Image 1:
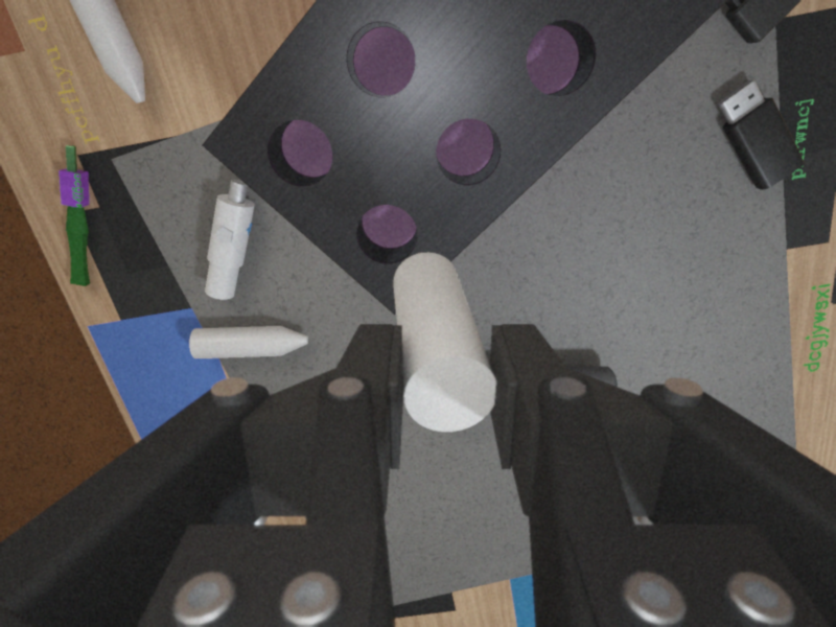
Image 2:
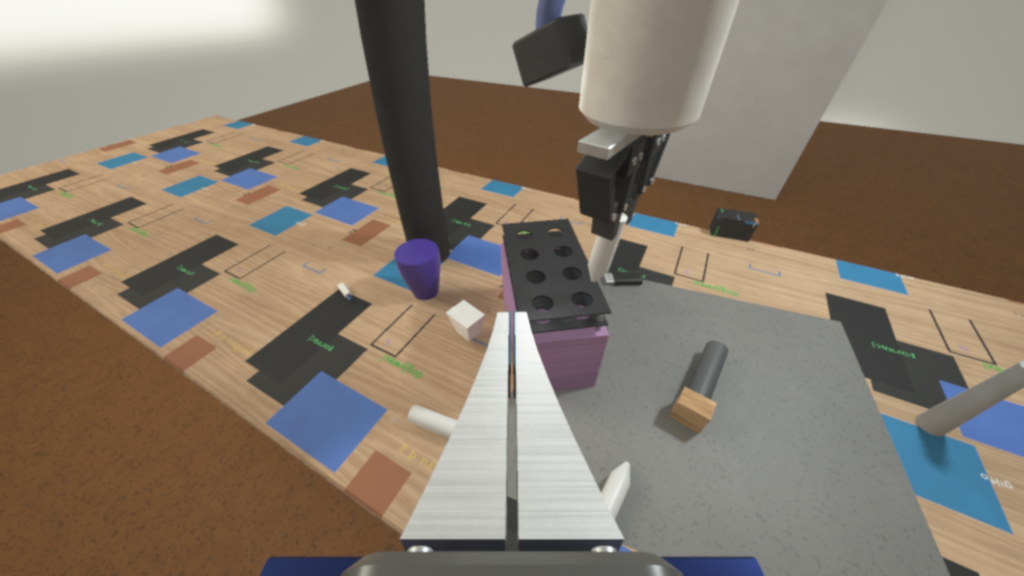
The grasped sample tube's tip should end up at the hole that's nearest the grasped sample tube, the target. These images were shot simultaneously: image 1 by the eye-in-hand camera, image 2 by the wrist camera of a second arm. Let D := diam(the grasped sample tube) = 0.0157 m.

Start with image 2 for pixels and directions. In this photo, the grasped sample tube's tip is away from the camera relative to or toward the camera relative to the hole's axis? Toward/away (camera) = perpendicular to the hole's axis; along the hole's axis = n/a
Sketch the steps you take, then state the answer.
Image 2: tip at x=593, y=280, hole at x=582, y=299
Image 1: tip at x=420, y=260, hole at x=387, y=235
Let g be the gap along the axis, d the offset away from image 2's camera, and s the offset to the right in image 2
s ≈ 6.1 mm
In image 2 it looks 16.2 mm out along the axis: 0.72 g + 0.69 d - 0.01 s = 16.2
In image 1 it looks 4.4 mm out along the axis: 0.28 g - 0.55 d + 0.78 s = 4.4
Solving: g = 14.8 mm, d = 8.2 mm
Final answer: Away
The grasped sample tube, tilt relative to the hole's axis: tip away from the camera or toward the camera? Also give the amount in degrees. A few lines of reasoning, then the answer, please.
Tip at x=593, y=280
30 mm back along its center line: x=604, y=249
If it were straight, that would be at x=599, y=250
The difference has a component of 1.3 px away from the camera
At about 0.8 px/mm, that's 1.3 / 0.8 = 1.6 mm
Its tail end leans asin(1.6 / 30) = 3° that way, so its tip points toward the camera
Final answer: 3° toward
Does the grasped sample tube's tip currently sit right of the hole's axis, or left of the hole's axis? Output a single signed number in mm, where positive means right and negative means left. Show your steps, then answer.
Tip at x=593, y=280, hole at x=582, y=299
Gap along the axis ≈ 14.8 mm
Pushed straight in, it lands at x=590, y=293
Its miss has a component of 7.6 px right
Scale that way ≈ 1.25 px/mm
Offset = 7.6 / 1.25 = 6.1 mm
Final answer: 6.1
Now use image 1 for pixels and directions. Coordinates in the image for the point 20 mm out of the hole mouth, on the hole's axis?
x=382, y=256
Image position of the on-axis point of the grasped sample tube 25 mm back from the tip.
x=430, y=303
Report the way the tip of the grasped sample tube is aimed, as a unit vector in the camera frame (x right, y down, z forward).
[-0.09, -0.47, 0.88]
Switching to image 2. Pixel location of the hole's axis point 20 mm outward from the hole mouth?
x=585, y=280
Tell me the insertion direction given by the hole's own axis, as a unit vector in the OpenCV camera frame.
[0.01, 0.73, 0.68]
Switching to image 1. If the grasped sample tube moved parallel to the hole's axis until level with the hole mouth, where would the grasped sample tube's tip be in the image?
x=420, y=243
